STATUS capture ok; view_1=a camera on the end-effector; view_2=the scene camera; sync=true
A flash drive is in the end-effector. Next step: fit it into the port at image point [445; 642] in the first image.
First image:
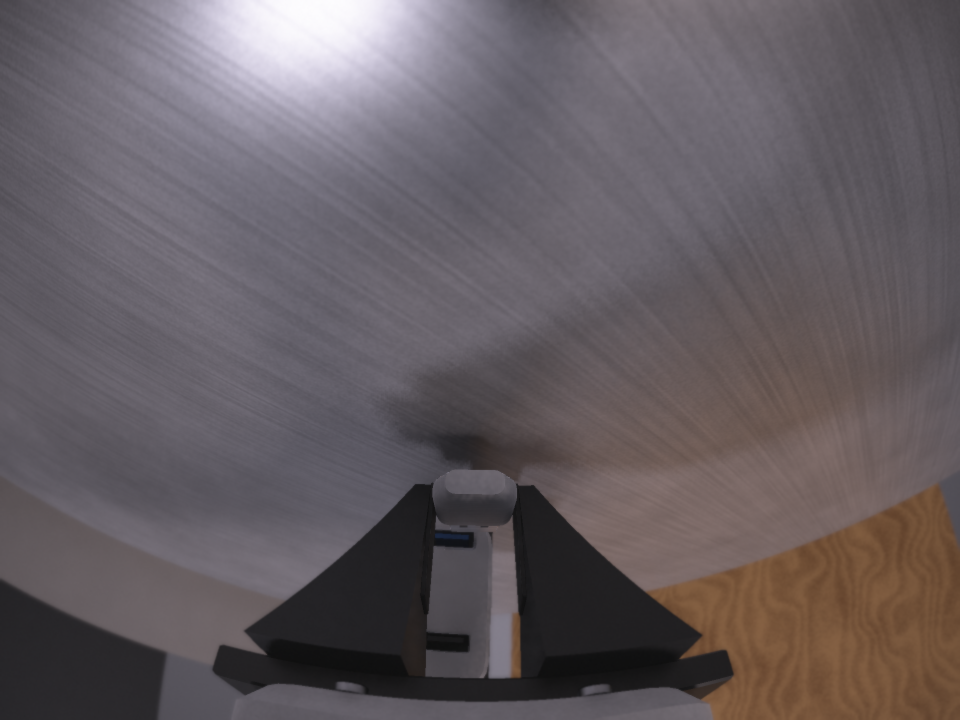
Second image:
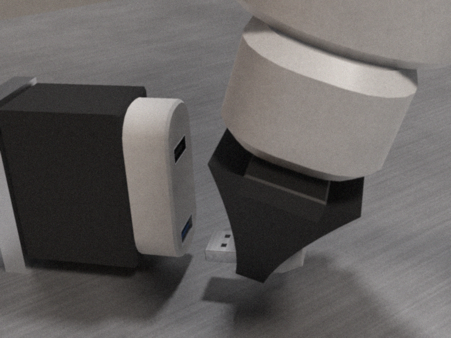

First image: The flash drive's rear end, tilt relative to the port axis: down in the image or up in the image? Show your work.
Tip at (473, 524)
30 mm back along its center line: (475, 484)
If it were straight, that would be at (474, 478)
The difference has a component of 5.2 px down in the image
At about 4.41 px/mm, that's 5.2 / 4.41 = 1.2 mm
Its rear end leans asin(1.2 / 30) = 2° that way, so its tip points up in the image
Answer: Down
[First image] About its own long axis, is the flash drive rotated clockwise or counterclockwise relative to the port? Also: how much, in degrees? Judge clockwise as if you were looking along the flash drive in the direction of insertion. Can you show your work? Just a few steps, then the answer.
Across its tip, its midline runs from (451, 523) to (496, 524)
Matched to the port, that would run from (451, 523) to (496, 525)
So it's rolled about 2° counterclockwise
Answer: Counterclockwise, 2 deg
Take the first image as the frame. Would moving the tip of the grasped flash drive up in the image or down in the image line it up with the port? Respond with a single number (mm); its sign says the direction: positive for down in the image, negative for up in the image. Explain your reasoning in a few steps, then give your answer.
Tip at (473, 524), port at (445, 642)
Gap along the axis ≈ 9.5 mm
Pushed straight in, it lands at (473, 534)
Its miss has a component of 108.8 px up in the image
Scale that way ≈ 3.48 px/mm
Offset = 108.8 / 3.48 = 31.3 mm
Answer: 31.3
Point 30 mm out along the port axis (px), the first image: (436, 634)
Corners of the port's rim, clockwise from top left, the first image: (422, 631), (469, 634), (468, 652), (420, 649)
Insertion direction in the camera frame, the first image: [-0.02, 0.64, 0.77]
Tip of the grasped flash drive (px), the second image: (209, 245)
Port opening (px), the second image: (179, 149)
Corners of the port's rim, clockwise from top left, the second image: (184, 134), (185, 148), (174, 164), (173, 150)
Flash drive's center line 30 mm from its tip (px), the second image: (300, 250)
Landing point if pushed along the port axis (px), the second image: (182, 243)
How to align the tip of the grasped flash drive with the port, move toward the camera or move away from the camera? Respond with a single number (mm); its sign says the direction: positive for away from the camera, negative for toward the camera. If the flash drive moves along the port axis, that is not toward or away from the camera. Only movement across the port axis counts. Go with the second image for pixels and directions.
-10.1
